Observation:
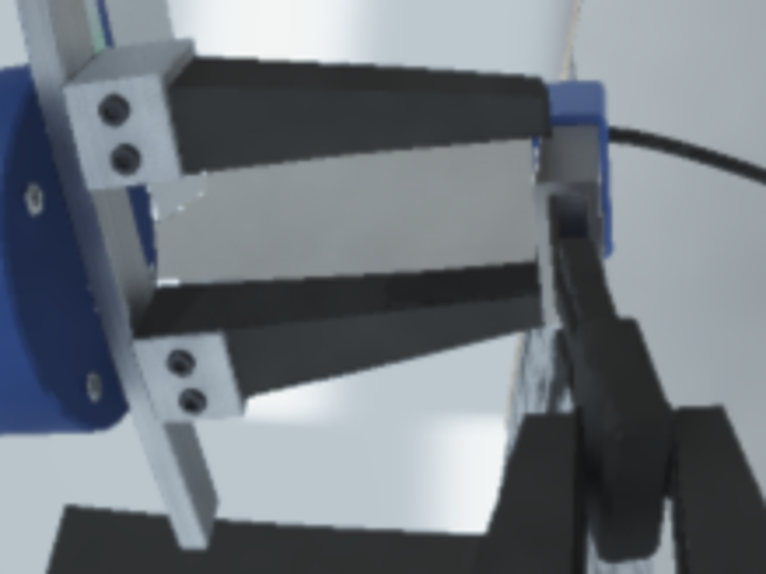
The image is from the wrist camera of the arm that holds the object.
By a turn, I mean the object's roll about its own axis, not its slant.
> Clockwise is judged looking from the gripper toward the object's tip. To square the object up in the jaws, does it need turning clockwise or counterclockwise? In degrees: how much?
counterclockwise, 6°

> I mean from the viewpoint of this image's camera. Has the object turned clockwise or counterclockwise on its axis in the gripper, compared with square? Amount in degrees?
clockwise, 6°
